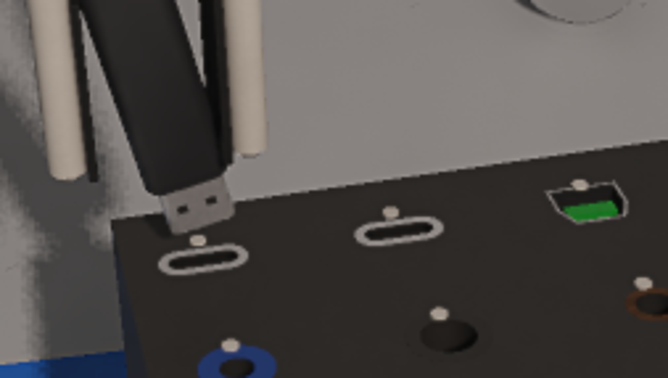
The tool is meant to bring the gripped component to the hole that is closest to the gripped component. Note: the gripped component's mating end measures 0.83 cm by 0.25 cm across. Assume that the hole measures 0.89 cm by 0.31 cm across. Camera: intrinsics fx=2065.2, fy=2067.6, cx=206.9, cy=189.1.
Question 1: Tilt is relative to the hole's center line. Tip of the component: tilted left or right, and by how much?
Right by 12°

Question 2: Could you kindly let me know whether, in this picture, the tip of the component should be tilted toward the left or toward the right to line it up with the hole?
The tip should be tilted toward the left.

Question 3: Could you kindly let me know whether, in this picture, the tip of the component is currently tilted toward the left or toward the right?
The tip is tilted toward the right.
